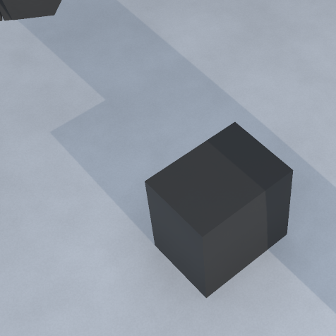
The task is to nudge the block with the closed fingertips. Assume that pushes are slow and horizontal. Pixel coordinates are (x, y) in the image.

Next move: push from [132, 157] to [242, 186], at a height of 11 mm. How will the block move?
It slides, and turns clockwise by about 30° (seen from above).
